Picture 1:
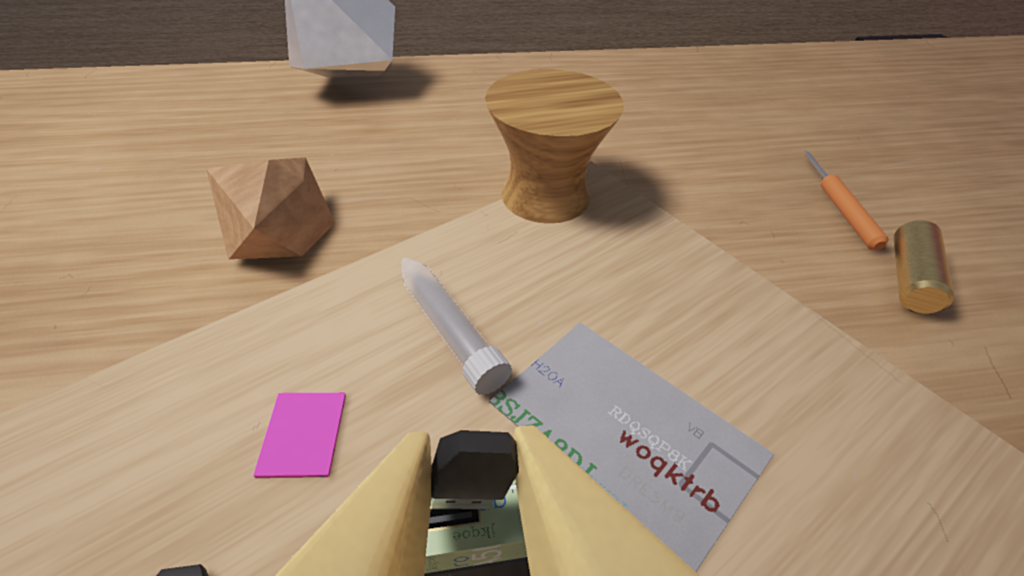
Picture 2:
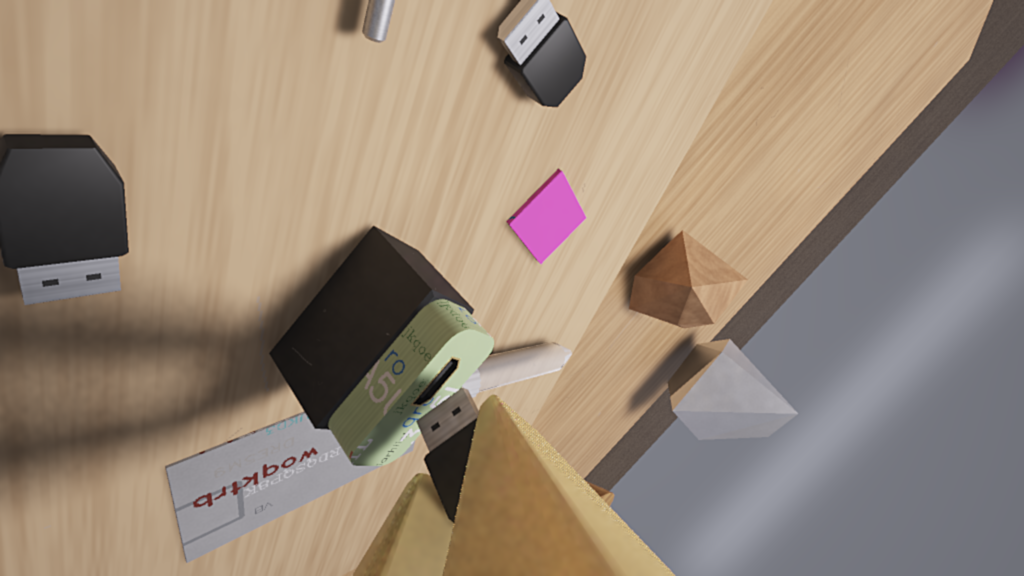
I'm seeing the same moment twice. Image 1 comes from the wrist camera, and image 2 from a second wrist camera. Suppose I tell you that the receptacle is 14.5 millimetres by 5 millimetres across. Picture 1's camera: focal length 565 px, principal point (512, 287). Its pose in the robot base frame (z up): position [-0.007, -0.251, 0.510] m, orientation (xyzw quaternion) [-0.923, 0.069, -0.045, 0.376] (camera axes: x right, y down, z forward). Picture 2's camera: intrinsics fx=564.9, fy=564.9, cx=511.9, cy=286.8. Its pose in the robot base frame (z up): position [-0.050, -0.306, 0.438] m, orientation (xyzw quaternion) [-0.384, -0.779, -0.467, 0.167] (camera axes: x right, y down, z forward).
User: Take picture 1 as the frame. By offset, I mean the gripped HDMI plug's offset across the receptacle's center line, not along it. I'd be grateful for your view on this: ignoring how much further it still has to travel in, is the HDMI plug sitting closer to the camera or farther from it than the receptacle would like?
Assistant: farther

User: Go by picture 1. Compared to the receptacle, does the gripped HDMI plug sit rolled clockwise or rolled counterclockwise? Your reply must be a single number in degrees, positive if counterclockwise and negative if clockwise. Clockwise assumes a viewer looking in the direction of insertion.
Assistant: -4.6

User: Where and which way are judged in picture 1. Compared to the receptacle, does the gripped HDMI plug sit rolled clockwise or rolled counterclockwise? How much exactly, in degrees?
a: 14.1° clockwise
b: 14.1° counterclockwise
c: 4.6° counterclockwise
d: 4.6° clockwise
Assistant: d
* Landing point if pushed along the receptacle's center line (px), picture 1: (461, 507)
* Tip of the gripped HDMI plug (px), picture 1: (460, 499)
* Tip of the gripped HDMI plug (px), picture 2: (443, 405)

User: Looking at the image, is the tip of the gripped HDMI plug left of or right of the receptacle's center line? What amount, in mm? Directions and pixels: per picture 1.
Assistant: 3.1 mm right
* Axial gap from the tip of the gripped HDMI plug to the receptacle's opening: 4.2 mm
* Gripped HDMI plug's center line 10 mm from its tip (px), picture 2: (460, 442)
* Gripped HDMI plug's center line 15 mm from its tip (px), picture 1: (471, 472)
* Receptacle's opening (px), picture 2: (438, 382)
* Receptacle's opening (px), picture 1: (448, 516)
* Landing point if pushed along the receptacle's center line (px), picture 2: (433, 392)
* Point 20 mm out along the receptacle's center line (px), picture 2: (488, 445)

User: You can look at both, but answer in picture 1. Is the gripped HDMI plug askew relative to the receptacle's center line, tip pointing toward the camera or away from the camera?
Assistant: Away

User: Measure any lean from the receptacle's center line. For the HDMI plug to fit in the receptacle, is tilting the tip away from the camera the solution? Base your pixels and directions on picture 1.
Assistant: No
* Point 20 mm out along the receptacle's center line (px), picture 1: (444, 478)

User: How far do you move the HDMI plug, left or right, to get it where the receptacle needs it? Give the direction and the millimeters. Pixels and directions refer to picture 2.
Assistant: 2.3 mm right
